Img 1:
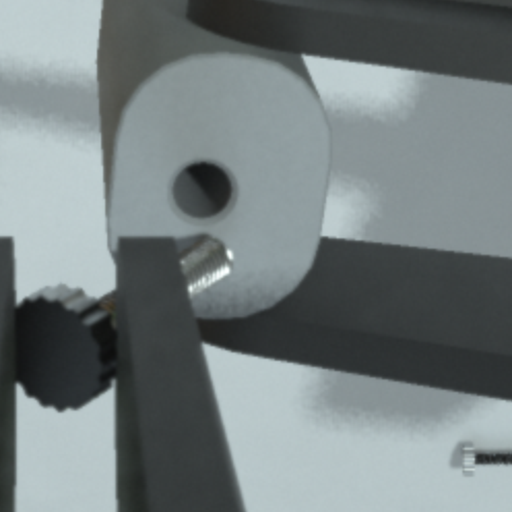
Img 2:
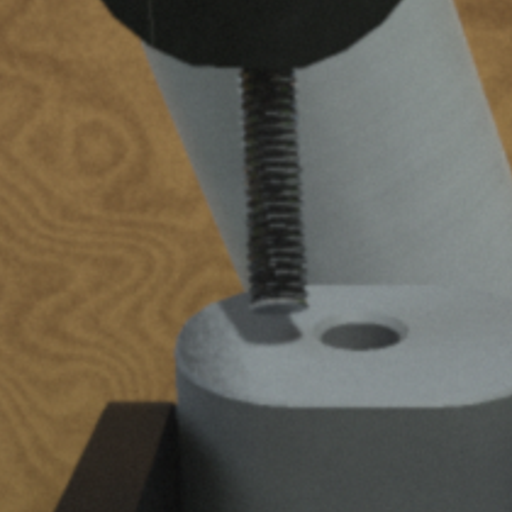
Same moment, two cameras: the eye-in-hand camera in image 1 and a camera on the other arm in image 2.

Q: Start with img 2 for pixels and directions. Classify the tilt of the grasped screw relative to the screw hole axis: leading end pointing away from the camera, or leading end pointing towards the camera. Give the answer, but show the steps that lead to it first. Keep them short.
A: If it were straight, the grasped screw would be seen about 67° from end-on
It's seen about 101° from end-on
Its tail end leans 101 - 67 = 34° away from the camera, so its leading end points towards the camera
Final answer: towards

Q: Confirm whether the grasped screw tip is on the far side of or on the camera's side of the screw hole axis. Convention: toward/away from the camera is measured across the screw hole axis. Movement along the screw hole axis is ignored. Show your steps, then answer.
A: Img 2: leading end at (279, 309), screw hole at (360, 330)
Img 1: leading end at (214, 257), screw hole at (202, 192)
Let g be the gap along the axis, d the offset away from img 2's camera, and s the offset to the right in img 2
s ≈ -5.2 mm
In img 2 it looks 1.4 mm out along the axis: 0.92 g + 0.4 d + 0.01 s = 1.4
In img 1 it looks -0.1 mm across the axis (right is positive): -0.96 d + 0.29 s = -0.1
Solving: g = 2.2 mm, d = -1.5 mm
Final answer: camera's side

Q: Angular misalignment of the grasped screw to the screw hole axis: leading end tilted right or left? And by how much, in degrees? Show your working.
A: Leading end at (279, 309)
10 mm back along its center line: (271, 157)
If it were straight, that would be at (276, 160)
The difference has a component of 6.7 px left
At about 15.81 px/mm, that's 6.7 / 15.81 = 0.4 mm
Its tail end leans asin(0.4 / 10) = 2° that way, so its leading end points right
Final answer: 2 degrees right
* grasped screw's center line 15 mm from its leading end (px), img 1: (121, 312)
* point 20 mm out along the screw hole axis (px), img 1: (219, 276)
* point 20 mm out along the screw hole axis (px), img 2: (360, 30)
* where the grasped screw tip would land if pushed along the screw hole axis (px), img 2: (280, 340)
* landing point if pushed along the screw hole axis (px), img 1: (213, 249)

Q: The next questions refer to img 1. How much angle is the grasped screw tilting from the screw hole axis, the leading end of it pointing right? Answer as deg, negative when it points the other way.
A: 34
